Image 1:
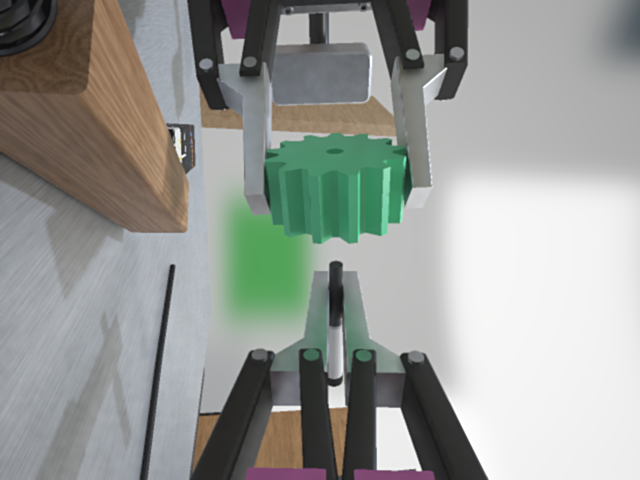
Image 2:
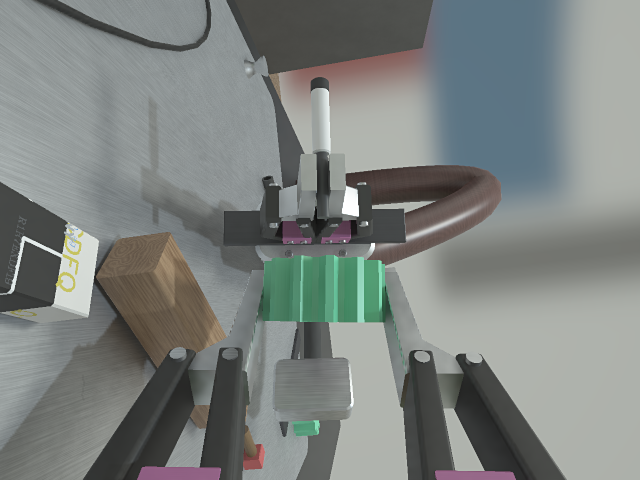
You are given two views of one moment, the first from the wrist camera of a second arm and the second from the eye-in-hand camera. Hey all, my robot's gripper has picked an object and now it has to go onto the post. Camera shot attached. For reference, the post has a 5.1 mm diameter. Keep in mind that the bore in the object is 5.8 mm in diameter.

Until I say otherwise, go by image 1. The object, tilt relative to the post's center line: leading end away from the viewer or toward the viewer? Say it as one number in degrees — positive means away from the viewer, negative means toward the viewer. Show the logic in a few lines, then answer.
If it were straight, the object would be seen about 65° from end-on
It's seen about 65° from end-on
Its tail end leans 65 - 65 = 0°
=> 0

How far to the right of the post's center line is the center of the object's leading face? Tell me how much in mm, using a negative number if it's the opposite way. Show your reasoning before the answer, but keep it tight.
Leading end at (336, 211), post at (336, 264)
Gap along the axis ≈ 19.3 mm
Pushed straight on, it lands at (335, 258)
Its miss has a component of 0.8 px to the left
Scale that way ≈ 2.7 px/mm
Offset = 0.8 / 2.7 = 0.3 mm
=> -0.3

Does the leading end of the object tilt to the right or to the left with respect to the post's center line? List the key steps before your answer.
Leading end at (336, 211)
20 mm back along its center line: (335, 156)
If it were straight, that would be at (337, 156)
The difference has a component of 2.5 px to the left
At about 3.05 px/mm, that's 2.5 / 3.05 = 0.8 mm
Its tail end leans asin(0.8 / 20) = 2° that way, so its leading end points to the right
=> Right

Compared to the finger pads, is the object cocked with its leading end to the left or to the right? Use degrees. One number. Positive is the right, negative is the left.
0

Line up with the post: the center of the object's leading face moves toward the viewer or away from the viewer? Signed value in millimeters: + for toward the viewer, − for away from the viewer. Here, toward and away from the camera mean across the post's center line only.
4.0

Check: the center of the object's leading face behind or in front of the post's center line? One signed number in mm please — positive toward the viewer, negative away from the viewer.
-4.0
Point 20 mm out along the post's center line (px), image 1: (337, 215)
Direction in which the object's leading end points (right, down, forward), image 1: [0.04, 0.87, 0.49]
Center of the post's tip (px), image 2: (323, 217)
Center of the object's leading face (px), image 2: (324, 263)
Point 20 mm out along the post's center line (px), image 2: (324, 266)
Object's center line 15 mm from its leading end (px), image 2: (323, 303)
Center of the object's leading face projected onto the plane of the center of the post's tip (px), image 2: (323, 215)

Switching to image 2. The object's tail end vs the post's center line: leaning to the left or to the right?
Left
